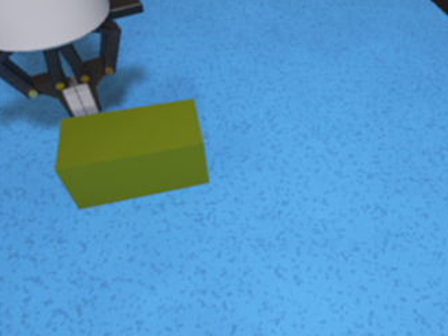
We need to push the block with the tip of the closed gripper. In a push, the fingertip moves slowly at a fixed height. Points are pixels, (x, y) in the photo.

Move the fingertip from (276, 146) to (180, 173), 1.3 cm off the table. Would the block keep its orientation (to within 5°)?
No
